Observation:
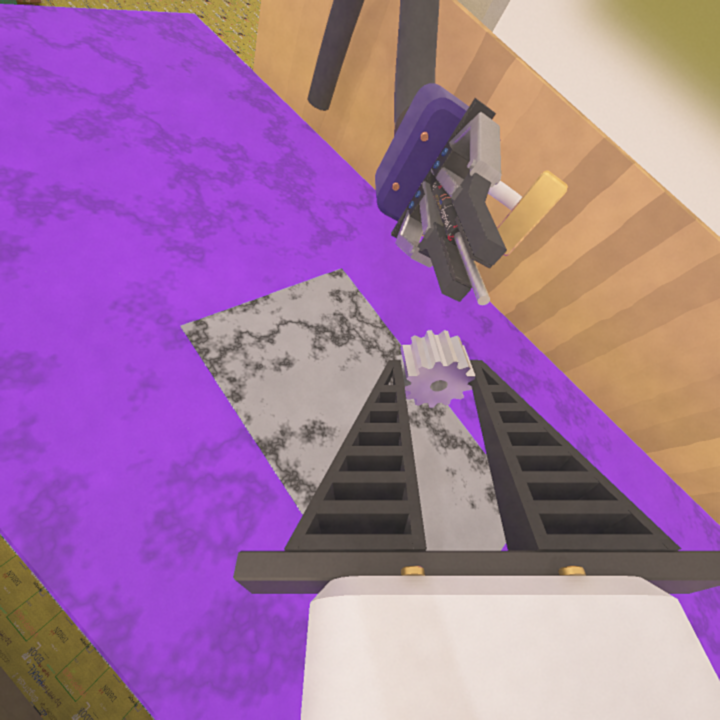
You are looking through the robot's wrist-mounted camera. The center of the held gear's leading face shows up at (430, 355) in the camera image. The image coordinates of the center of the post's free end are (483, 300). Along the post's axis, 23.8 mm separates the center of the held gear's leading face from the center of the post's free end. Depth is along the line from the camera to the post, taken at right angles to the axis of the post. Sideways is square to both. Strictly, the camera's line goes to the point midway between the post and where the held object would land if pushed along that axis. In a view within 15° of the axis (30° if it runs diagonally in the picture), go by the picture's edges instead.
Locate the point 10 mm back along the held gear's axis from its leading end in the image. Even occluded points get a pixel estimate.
(435, 373)
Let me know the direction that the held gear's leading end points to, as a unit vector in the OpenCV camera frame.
[-0.05, -0.72, 0.69]
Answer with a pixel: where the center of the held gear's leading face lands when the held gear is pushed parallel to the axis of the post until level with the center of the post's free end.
(423, 315)
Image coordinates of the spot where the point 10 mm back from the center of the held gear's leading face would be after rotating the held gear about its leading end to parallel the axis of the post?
(434, 374)
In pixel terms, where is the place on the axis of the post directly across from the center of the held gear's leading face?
(499, 339)
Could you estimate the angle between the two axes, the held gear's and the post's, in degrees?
3°
